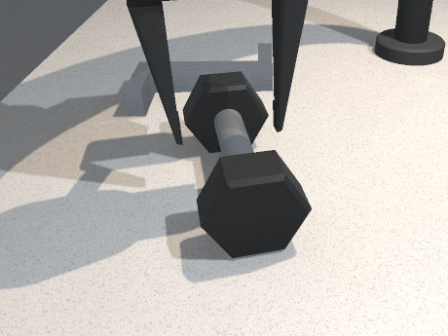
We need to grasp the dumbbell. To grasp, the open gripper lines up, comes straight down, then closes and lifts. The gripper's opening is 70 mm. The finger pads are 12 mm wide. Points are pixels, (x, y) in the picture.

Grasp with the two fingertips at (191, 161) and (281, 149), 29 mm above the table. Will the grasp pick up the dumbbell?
Yes
